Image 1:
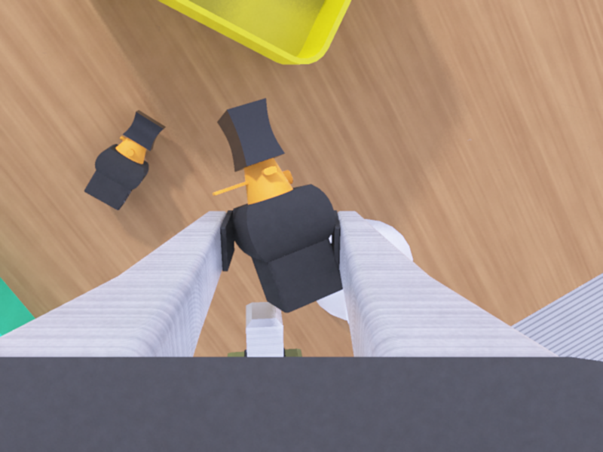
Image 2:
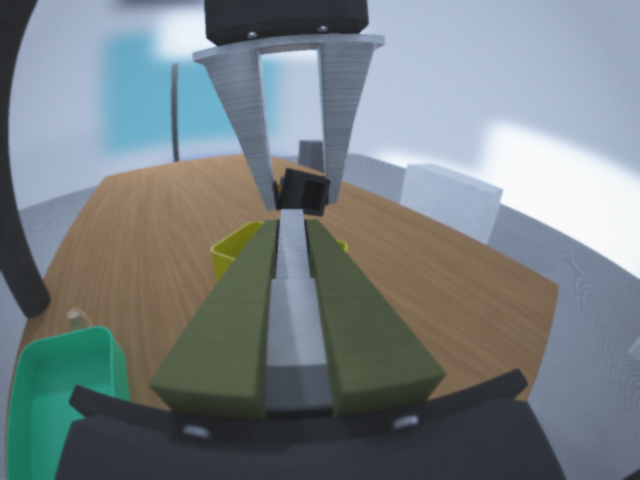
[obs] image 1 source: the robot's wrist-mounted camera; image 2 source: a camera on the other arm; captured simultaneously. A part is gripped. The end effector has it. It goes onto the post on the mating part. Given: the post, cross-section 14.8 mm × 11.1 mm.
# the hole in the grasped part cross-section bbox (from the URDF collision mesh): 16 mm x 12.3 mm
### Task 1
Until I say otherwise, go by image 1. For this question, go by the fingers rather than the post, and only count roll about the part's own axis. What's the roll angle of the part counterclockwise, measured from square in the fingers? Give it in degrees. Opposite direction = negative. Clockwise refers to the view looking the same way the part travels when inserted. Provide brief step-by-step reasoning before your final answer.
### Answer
Across its leading end, its midline runs from (275, 307) to (332, 283)
Square in the fingers, that would run from (274, 305) to (334, 285)
So it's rolled about 19° counterclockwise
Final answer: 19
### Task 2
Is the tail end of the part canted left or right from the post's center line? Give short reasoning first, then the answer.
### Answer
Leading end at (304, 295)
50 mm back along its center line: (246, 129)
If it were straight, that would be at (304, 120)
The difference has a component of 58.2 px left
At about 3.72 px/mm, that's 58.2 / 3.72 = 15.6 mm
Its tail end leans asin(15.6 / 50) = 18° that way, so its leading end points right
Final answer: Left
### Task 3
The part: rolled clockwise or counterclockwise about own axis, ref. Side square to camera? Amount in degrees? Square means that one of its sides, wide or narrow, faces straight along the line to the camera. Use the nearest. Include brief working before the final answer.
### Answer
Across its leading end, its midline runs from (275, 307) to (332, 283)
Square to the camera, that would run from (274, 305) to (334, 284)
So it's rolled about 14° counterclockwise
Final answer: Counterclockwise, 14 deg
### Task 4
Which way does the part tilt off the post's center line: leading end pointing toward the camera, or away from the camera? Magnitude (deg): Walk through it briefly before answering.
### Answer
If it were straight, the part would be seen about 64° from end-on
It's seen about 76° from end-on
Its tail end leans 76 - 64 = 12° away from the camera, so its leading end points toward the camera
Final answer: Toward, 12 deg
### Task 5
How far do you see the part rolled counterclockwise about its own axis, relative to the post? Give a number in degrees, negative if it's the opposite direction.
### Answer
15
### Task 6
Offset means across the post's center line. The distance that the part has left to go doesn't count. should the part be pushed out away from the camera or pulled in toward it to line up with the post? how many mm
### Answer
pushed out away from the camera, 10.2 mm
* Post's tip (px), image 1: (263, 310)
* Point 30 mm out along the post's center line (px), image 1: (261, 219)
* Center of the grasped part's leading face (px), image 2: (312, 195)
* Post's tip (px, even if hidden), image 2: (292, 220)
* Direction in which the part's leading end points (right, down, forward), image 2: [0.40, 0.26, -0.88]
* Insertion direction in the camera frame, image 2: [0.10, 0.49, -0.87]
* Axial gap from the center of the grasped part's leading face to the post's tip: 10.0 mm
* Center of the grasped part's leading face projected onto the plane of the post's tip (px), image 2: (314, 201)
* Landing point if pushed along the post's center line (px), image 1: (304, 325)
